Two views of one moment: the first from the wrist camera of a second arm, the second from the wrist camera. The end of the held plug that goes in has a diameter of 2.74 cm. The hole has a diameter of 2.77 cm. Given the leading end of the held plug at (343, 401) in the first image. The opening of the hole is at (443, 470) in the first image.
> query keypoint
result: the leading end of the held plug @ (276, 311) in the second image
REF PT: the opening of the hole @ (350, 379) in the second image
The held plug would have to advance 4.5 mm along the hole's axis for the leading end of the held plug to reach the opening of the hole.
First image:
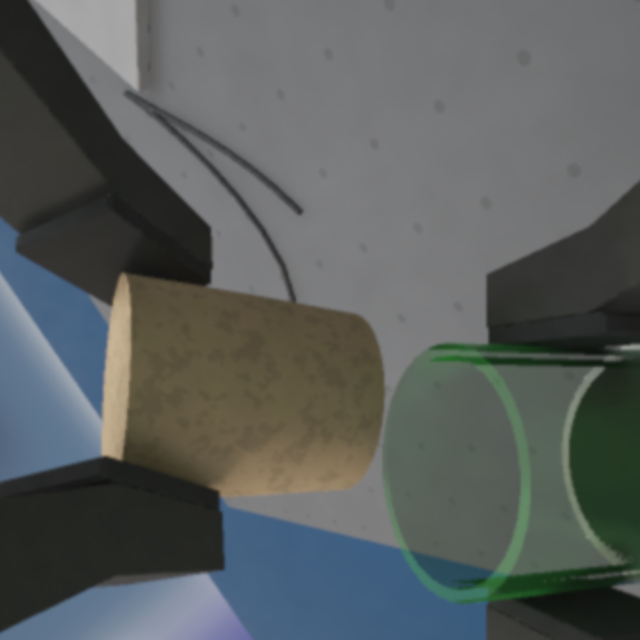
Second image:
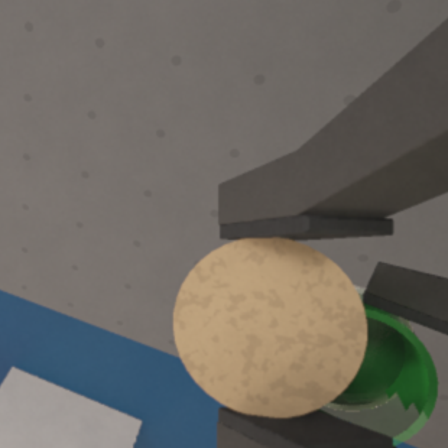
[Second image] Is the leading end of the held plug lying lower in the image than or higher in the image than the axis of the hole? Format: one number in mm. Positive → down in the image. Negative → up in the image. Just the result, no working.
-14.1
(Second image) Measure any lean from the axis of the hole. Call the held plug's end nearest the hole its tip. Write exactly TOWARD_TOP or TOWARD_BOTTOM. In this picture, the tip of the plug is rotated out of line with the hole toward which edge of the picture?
TOWARD_BOTTOM
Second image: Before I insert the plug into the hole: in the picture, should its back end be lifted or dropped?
Dropped
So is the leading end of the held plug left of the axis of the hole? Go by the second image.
yes
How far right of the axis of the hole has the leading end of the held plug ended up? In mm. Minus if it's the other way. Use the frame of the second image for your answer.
-14.6
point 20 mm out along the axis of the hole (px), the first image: (288, 477)
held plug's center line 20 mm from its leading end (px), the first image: (206, 392)
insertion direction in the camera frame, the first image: [0.94, 0.01, 0.35]
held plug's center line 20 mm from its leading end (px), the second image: (268, 320)
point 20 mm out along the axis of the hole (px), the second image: (356, 407)
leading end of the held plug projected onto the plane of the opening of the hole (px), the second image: (277, 308)
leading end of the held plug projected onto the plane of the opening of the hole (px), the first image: (371, 401)
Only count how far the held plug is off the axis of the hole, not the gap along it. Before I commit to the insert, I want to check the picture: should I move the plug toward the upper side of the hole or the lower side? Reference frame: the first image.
Move it toward the lower side in the picture.
